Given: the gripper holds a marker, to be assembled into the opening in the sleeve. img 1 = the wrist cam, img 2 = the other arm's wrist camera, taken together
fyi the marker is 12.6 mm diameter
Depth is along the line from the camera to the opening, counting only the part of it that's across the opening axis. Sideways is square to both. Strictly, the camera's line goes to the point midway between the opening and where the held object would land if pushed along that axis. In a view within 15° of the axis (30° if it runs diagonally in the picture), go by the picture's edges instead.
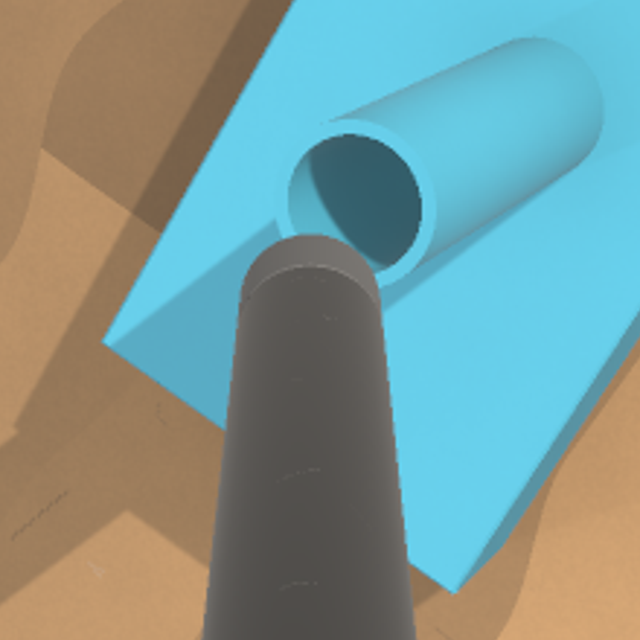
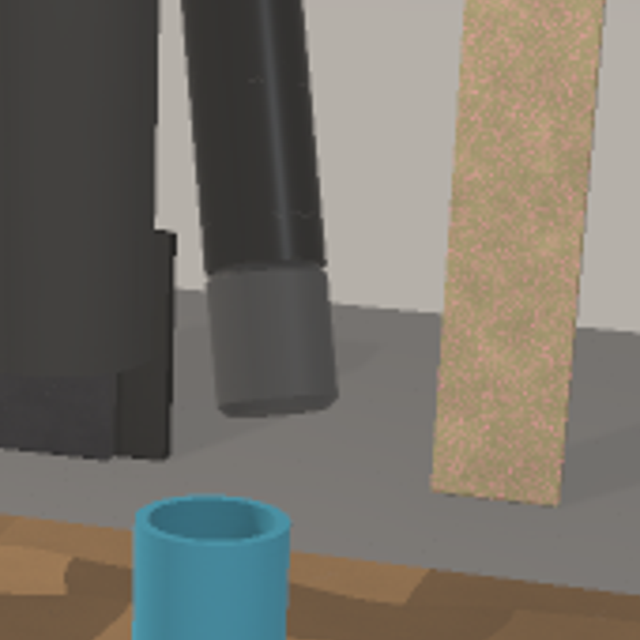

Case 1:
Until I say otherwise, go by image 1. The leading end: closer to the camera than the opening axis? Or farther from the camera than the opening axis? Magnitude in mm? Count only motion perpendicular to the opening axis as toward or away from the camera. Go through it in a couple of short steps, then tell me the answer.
Image 1: leading end at (310, 300), opening at (354, 205)
Image 2: leading end at (278, 412), opening at (212, 519)
Let g be the gap along the axis, d the offset away from image 1's camera, and s the offset downward in image 1
s ≈ 5.5 mm
In image 1 it looks 7.5 mm out along the axis: 0.39 g + 0.92 d - 0.03 s = 7.5
In image 2 it looks 11.1 mm out along the axis: 0.95 g - 0.21 d + 0.25 s = 11.1
Solving: g = 11.0 mm, d = 3.6 mm
Answer: farther, 3.6 mm
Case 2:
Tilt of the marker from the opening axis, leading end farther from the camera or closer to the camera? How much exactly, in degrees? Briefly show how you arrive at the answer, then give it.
Leading end at (310, 300)
50 mm back along its center line: (309, 454)
If it were straight, that would be at (64, 447)
The difference has a component of 187.5 px closer to the camera
At about 12.12 px/mm, that's 187.5 / 12.12 = 15.5 mm
Its rear end leans asin(15.5 / 50) = 18° that way, so its leading end points farther from the camera
Answer: farther, 18°
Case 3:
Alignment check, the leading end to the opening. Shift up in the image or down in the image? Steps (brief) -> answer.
Leading end at (310, 300), opening at (354, 205)
Gap along the axis ≈ 11.1 mm
Pushed straight in, it lands at (352, 274)
Its miss has a component of 59.8 px down in the image
Scale that way ≈ 10.79 px/mm
Offset = 59.8 / 10.79 = 5.5 mm
Answer: up
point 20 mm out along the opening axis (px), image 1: (273, 248)
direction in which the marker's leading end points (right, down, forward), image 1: [-0.01, -0.24, 0.97]
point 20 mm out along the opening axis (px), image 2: (219, 328)
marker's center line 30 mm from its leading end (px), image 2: (252, 121)
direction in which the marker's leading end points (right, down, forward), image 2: [0.09, 1.00, -0.04]
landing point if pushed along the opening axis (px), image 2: (273, 515)
